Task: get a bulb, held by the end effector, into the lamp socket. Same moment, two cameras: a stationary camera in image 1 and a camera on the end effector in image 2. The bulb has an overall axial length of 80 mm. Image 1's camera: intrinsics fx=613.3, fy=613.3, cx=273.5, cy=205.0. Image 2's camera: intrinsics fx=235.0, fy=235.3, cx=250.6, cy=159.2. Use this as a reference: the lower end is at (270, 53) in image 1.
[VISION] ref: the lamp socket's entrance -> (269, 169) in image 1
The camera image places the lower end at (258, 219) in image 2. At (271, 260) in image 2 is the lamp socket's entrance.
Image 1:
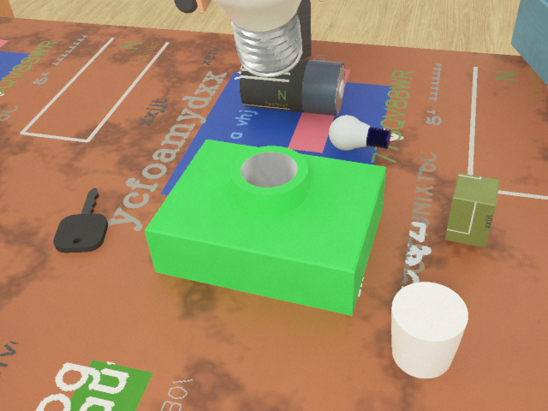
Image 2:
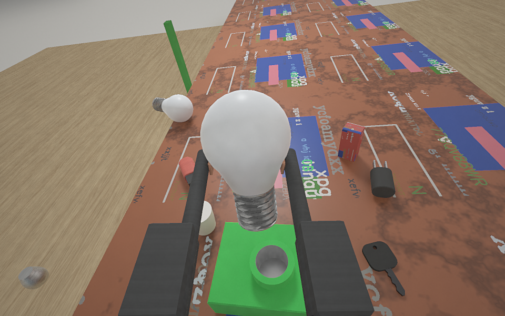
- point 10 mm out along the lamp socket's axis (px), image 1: (267, 152)
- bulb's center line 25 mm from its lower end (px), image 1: (263, 6)
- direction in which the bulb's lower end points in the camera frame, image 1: [0.11, 0.47, 0.88]
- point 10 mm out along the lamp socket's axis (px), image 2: (270, 255)
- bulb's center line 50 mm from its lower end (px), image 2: (247, 146)
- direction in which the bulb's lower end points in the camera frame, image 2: [0.13, 0.91, 0.40]
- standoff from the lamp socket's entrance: 60.5 mm
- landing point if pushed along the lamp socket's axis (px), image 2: (266, 259)
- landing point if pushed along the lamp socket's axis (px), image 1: (278, 171)

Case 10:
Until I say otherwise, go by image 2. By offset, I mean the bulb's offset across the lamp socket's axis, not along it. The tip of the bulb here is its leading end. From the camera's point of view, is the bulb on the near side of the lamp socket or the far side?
The far side.

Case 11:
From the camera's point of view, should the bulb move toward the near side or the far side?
Toward the near side.

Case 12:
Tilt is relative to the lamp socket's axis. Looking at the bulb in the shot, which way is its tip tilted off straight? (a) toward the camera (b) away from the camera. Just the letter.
a

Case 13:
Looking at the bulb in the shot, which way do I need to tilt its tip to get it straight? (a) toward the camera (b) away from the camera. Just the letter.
b

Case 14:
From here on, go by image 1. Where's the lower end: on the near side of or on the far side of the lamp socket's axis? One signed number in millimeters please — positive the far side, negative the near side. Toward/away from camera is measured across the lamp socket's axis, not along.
-2.5

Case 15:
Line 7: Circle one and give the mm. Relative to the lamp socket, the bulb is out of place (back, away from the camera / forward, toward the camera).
Forward, toward the camera, 2.5 mm
